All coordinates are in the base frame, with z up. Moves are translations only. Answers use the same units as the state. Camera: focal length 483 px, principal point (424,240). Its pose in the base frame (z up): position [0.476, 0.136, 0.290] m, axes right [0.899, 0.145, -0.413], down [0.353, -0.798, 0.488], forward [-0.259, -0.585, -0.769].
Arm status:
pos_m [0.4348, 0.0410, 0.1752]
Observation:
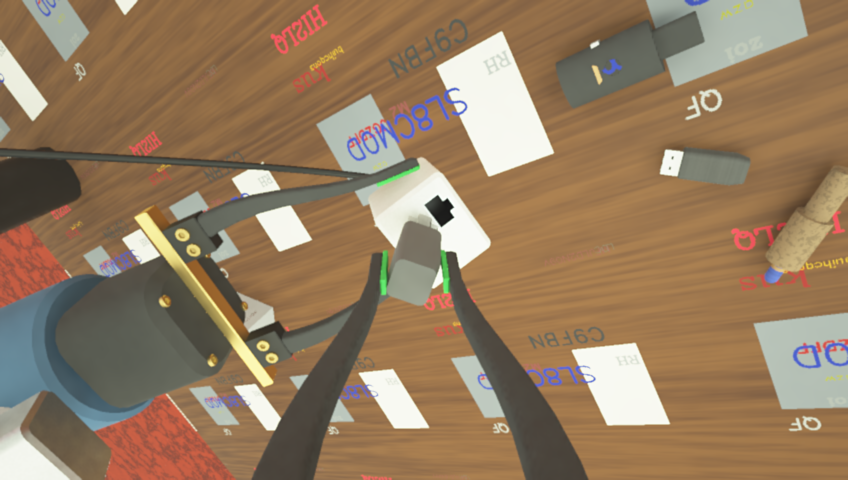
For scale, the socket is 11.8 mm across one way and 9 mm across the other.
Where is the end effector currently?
[0.4348, 0.0410, 0.1752]
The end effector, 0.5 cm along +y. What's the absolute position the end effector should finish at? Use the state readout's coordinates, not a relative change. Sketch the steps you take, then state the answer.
Now at [0.4348, 0.0410, 0.1752]
Move by [0.0000, 0.0050, 0.0000]
x: 0.4348 + 0.0000 = 0.4348
y: 0.0410 + 0.0050 = 0.0460
z: 0.1752 + 0.0000 = 0.1752
Answer: [0.4348, 0.0460, 0.1752]
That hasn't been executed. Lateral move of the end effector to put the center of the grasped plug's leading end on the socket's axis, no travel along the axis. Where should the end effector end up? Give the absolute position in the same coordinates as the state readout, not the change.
[0.4395, 0.0471, 0.1697]
